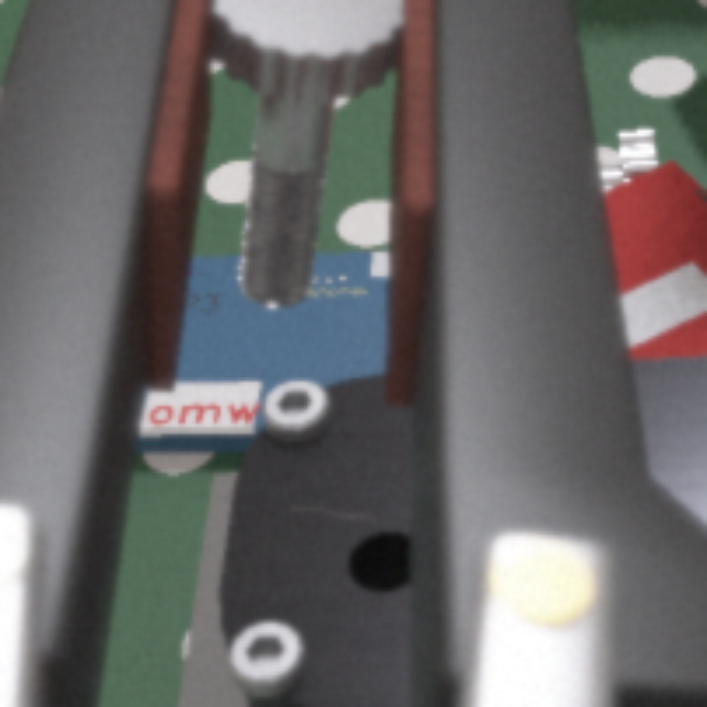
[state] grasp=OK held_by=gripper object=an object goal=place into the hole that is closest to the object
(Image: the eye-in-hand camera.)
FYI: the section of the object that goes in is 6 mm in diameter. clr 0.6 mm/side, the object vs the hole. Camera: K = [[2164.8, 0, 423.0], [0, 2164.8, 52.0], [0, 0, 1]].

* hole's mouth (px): (386, 561)
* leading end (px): (275, 284)
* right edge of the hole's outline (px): (424, 553)
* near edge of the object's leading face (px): (279, 310)
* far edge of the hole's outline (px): (379, 532)
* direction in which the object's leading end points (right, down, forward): [-0.13, 0.79, 0.60]
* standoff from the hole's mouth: 38.1 mm
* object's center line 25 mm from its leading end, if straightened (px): (223, 35)
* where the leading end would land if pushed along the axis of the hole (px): (339, 592)
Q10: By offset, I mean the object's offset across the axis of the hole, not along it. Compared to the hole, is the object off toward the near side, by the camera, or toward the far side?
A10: Toward the near side, 2.4 mm.
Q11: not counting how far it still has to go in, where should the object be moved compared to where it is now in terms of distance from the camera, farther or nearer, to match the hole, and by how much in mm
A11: farther, 2.4 mm
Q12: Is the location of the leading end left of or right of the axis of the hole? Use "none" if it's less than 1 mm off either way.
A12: left
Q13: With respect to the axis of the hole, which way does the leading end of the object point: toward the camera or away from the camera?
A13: away
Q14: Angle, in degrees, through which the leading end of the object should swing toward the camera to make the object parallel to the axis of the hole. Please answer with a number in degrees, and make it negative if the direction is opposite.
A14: +3
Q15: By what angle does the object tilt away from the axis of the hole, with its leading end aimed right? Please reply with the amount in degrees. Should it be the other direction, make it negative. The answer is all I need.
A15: -13
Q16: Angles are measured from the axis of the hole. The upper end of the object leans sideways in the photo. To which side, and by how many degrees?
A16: Right, 13°
